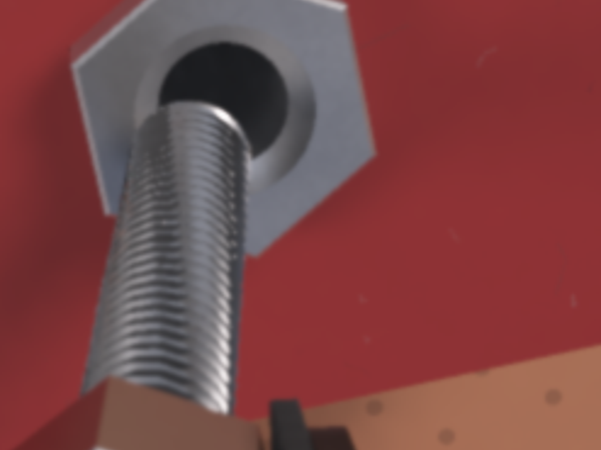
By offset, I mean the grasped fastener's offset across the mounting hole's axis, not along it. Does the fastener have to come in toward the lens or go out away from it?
in
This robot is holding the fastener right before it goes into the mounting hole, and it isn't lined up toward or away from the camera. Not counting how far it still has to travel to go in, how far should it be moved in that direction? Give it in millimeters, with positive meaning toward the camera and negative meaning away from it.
+2.0 mm
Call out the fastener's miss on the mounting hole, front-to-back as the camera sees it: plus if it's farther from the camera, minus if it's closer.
+2.0 mm
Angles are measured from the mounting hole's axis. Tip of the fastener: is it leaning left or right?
Right.
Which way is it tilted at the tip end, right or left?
right
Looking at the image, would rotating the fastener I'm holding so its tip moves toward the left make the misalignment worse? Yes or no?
No
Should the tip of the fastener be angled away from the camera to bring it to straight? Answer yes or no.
yes
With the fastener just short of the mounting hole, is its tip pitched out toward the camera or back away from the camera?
Out toward the camera
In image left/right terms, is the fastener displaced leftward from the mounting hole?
Yes
